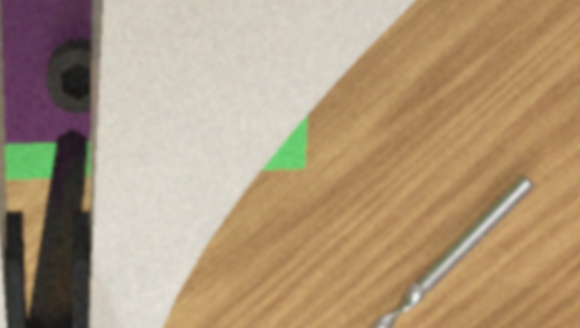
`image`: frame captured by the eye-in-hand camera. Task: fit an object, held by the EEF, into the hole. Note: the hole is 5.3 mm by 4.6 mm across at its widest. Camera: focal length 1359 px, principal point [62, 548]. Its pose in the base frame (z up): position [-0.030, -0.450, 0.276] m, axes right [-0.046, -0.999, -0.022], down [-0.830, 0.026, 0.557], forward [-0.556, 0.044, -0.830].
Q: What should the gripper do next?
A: Twist the object 3° counterclockwise, as seen from its back end. Then guide it straight in.

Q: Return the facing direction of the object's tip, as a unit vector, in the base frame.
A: [-0.02, -0.02, -1.00]

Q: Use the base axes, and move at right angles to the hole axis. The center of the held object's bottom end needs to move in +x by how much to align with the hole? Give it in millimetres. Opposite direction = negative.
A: +0.4

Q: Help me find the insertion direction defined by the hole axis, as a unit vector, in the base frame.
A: [0.00, 0.00, -1.00]

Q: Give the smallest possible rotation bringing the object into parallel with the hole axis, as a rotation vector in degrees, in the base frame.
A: [1, -1, 0]

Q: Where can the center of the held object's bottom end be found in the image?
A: [72, 146]

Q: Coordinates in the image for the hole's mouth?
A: [77, 82]

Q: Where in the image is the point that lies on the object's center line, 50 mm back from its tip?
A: [53, 299]

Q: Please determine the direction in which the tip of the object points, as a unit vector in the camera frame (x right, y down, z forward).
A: [0.04, -0.54, 0.84]

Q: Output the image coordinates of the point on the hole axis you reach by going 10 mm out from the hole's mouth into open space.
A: [77, 101]

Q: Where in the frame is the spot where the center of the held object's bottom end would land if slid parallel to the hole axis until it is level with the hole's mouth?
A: [75, 84]
